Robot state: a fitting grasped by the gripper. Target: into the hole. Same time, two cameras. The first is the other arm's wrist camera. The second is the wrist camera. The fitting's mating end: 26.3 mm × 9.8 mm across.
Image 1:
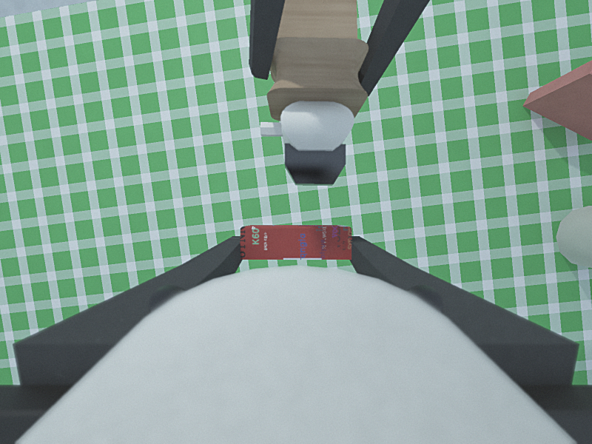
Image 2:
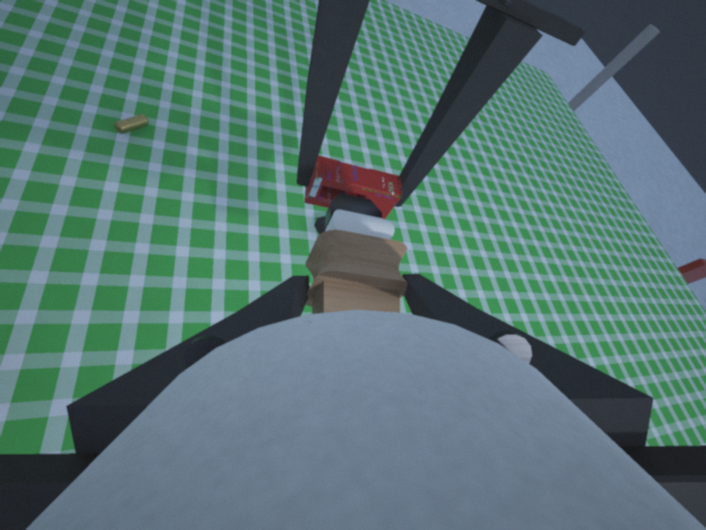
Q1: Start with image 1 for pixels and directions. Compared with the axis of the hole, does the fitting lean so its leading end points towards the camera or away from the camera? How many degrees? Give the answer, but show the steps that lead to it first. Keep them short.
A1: Leading end at (314, 184)
50 mm back along its center line: (315, 72)
If it were straight, that would be at (314, 71)
The difference has a component of 0.2 px away from the camera
At about 1.14 px/mm, that's 0.2 / 1.14 = 0.2 mm
Its rear end leans asin(0.2 / 50) = 0° that way
So: 0 deg

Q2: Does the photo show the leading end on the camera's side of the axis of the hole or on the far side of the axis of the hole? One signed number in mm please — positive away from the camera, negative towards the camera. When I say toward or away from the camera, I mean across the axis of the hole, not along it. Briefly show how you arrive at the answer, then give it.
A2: Image 1: leading end at (314, 184), hole at (309, 225)
Image 2: leading end at (353, 199), hole at (342, 197)
Let g be the gap along the axis, d the offset away from image 1's camera, and s the offset to the right in image 1
s ≈ 2.3 mm
In image 1 it looks 18.3 mm out along the axis: 1.0 g + 0.03 d = 18.3
In image 2 it looks 1.3 mm out along the axis: 0.76 g + 0.6 d - 0.24 s = 1.3
Solving: g = 18.9 mm, d = -20.9 mm
So: -20.9

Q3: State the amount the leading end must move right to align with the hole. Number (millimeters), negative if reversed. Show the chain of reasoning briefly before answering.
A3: Leading end at (314, 184), hole at (309, 225)
Gap along the axis ≈ 18.9 mm
Pushed straight in, it lands at (314, 227)
Its miss has a component of 4.7 px right
Scale that way ≈ 2.07 px/mm
Offset = 4.7 / 2.07 = 2.3 mm
So: -2.3

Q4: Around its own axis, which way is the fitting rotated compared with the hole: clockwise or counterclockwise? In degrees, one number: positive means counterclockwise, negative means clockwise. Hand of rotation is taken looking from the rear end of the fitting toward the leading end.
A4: +1

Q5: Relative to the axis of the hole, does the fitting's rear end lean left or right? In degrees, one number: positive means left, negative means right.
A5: -1

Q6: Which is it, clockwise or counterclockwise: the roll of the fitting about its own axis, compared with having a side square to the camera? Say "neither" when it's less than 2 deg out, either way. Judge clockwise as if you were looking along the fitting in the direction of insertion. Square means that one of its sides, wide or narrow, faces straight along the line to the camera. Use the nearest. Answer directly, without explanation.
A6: counterclockwise

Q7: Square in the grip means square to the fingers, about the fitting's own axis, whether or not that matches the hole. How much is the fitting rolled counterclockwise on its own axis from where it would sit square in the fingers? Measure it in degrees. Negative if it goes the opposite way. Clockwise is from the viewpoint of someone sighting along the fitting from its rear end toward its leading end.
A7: -20
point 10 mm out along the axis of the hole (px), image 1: (309, 206)
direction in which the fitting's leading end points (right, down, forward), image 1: [-0.01, 1.00, 0.01]
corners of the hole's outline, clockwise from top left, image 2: (322, 186), (366, 196), (360, 206), (318, 197)
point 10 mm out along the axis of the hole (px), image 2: (342, 210)
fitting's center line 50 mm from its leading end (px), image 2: (354, 288)
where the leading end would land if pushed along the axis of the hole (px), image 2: (352, 172)

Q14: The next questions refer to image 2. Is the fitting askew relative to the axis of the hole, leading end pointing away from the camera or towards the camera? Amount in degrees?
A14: 0 deg

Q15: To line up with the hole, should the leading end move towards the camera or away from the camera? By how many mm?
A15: away, 20.2 mm

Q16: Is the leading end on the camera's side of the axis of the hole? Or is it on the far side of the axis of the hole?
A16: camera's side
